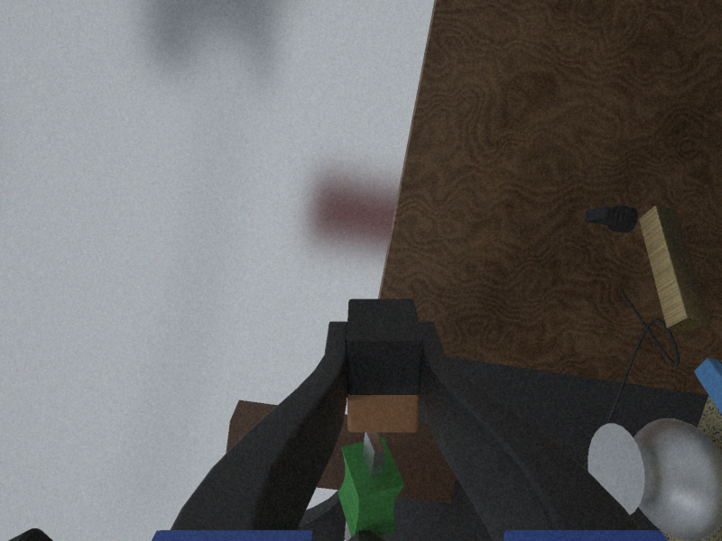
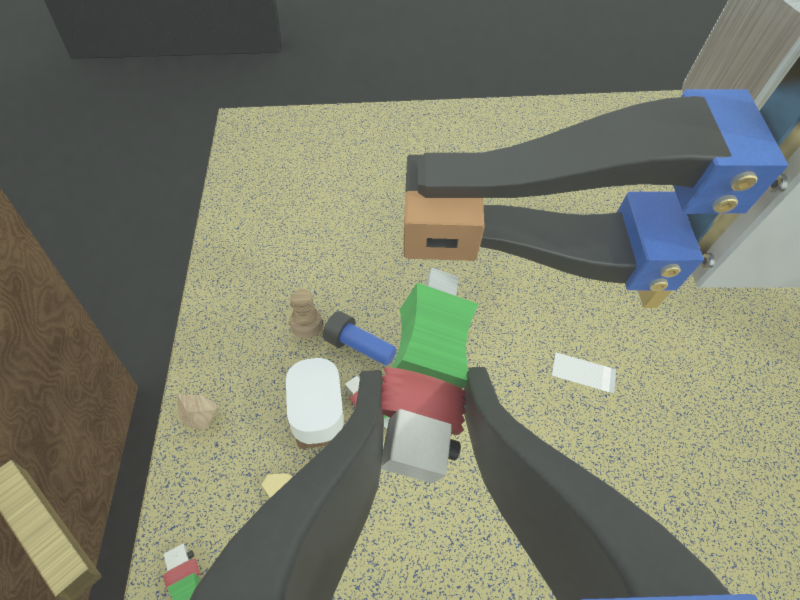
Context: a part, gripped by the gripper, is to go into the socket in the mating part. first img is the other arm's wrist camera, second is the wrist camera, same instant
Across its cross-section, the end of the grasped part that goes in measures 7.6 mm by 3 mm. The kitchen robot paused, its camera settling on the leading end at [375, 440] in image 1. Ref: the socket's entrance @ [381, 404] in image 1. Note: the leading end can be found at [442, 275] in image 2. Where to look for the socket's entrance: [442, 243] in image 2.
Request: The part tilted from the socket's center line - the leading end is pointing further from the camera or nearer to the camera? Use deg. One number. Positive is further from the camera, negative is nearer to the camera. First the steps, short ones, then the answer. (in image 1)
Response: Leading end at [375, 440]
30 mm back along its center line: [366, 509]
If it were straight, that would be at [373, 521]
The difference has a component of 11.2 px further from the camera
At about 2.95 px/mm, that's 11.2 / 2.95 = 3.8 mm
Its back end leans asin(3.8 / 30) = 7° that way, so its leading end points nearer to the camera
Answer: -7
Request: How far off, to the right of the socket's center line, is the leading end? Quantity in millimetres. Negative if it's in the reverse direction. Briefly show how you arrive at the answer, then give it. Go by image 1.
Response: Leading end at [375, 440], socket at [381, 404]
Gap along the axis ≈ 11.5 mm
Pushed straight in, it lands at [375, 404]
Its miss has a component of 5.6 px to the left
Scale that way ≈ 3.9 px/mm
Offset = 5.6 / 3.9 = 1.4 mm
Answer: -1.4
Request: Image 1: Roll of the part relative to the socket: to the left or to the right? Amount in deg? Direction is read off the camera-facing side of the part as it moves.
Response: 18° right
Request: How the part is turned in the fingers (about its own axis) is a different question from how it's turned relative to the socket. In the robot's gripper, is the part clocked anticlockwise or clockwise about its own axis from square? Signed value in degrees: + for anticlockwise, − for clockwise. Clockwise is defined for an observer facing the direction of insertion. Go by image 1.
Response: -20
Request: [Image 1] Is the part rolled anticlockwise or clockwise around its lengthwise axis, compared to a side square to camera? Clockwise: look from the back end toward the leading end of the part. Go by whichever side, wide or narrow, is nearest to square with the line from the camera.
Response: clockwise
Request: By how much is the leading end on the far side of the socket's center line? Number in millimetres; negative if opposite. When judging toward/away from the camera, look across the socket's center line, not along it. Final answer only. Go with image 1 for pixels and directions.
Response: -0.1
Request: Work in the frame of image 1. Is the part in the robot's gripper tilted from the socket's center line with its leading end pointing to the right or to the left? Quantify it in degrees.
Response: 5° right
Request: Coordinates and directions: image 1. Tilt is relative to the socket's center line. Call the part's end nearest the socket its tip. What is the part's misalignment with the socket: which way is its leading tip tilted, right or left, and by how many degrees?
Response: Right, 5 degrees
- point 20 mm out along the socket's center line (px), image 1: [380, 464]
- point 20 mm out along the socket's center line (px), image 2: [442, 306]
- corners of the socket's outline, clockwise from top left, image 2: [426, 238], [458, 239], [457, 248], [426, 247]
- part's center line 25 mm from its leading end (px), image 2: [429, 358]
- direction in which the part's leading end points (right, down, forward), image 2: [0.17, -0.81, 0.56]
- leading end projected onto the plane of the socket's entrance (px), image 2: [442, 239]
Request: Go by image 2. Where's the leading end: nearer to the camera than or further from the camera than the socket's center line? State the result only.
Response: nearer
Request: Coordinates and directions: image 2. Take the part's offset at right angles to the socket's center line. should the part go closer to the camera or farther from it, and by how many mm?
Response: farther from the camera, 1.4 mm
